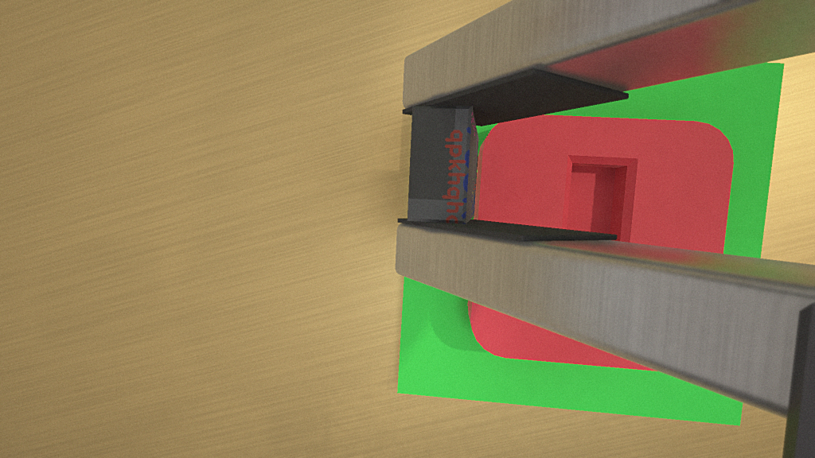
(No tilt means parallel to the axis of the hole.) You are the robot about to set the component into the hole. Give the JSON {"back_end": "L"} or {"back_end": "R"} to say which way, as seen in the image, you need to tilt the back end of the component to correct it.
{"back_end": "R"}

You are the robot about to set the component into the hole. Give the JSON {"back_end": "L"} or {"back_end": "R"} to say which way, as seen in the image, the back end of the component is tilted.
{"back_end": "L"}

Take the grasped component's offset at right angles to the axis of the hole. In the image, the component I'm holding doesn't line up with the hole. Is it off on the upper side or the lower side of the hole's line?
upper

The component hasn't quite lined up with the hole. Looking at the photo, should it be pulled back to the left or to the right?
It should be pulled back to the right.

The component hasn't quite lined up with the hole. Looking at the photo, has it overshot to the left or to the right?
It has overshot to the left.

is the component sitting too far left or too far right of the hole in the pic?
too far left
